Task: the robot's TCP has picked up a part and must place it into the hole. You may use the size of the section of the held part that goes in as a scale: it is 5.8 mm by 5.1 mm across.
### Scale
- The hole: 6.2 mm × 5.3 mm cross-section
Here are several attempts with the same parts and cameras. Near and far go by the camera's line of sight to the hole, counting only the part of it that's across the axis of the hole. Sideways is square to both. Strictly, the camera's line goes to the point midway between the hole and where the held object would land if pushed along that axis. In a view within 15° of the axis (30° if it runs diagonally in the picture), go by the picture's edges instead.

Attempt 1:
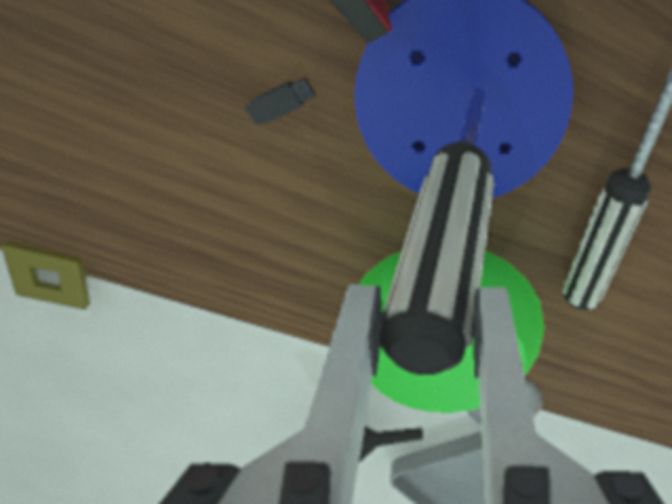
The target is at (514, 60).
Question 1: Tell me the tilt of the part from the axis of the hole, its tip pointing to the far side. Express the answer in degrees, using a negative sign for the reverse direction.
-2
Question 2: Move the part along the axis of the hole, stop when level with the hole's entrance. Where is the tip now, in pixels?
(477, 85)

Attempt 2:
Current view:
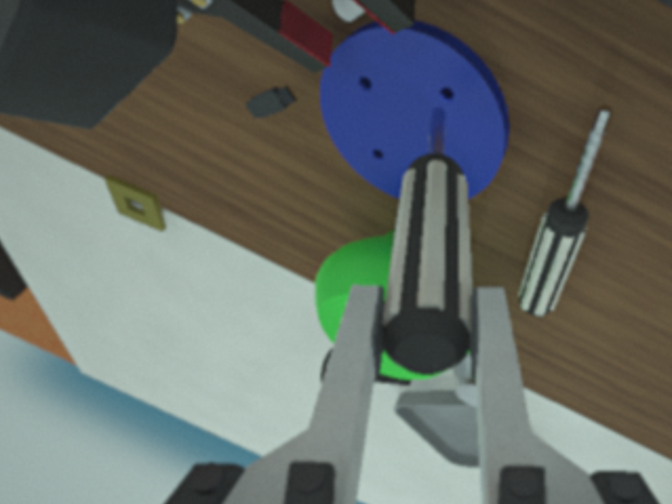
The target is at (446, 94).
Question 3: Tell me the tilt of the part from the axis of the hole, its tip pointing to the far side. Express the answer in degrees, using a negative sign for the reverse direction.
+18
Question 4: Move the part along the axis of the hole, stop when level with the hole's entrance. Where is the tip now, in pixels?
(450, 93)

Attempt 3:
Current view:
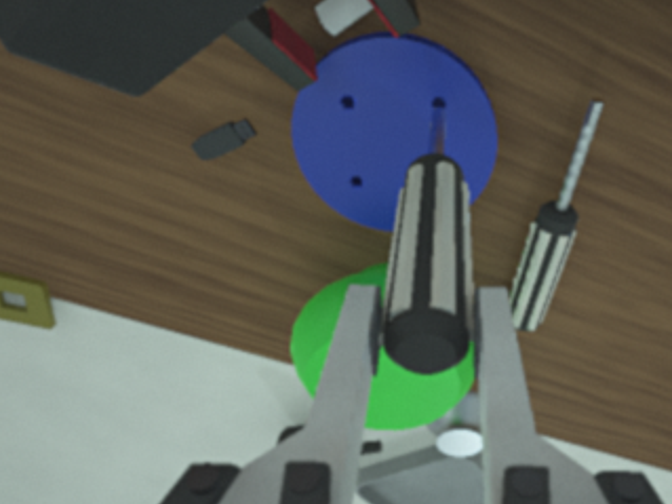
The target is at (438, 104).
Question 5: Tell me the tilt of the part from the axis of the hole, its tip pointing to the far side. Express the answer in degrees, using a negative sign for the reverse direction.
0
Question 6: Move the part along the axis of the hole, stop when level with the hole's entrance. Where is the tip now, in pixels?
(438, 104)

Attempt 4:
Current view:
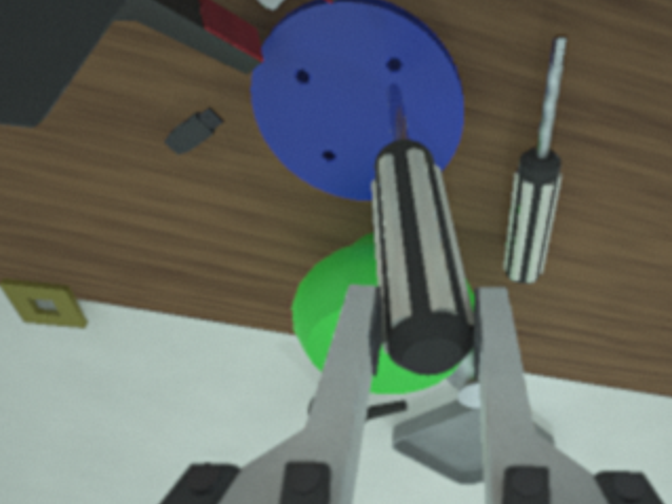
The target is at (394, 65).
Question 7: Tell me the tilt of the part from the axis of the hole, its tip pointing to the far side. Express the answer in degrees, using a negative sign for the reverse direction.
+3
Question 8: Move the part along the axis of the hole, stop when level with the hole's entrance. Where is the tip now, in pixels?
(395, 75)
